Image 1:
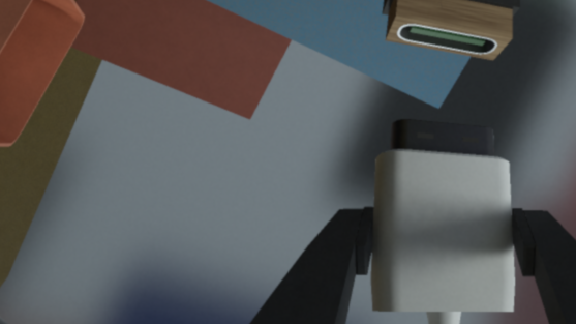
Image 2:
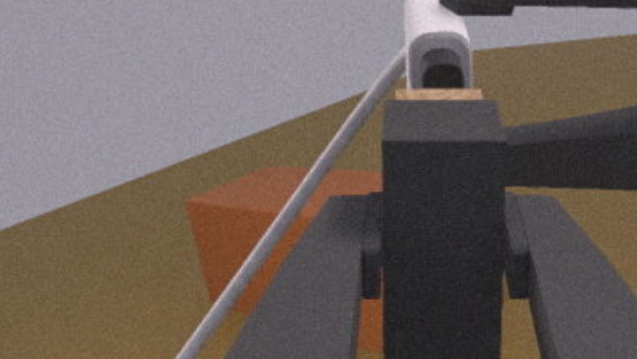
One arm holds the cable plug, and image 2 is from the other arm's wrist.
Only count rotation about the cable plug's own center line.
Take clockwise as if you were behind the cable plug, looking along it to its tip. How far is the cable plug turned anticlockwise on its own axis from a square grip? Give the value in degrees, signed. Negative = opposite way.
-16.7
